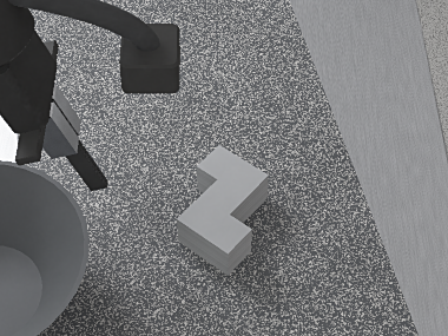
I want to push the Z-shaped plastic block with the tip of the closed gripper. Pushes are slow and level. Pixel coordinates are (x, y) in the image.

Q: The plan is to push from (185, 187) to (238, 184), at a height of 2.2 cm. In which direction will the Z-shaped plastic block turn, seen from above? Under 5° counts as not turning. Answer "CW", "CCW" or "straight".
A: CW
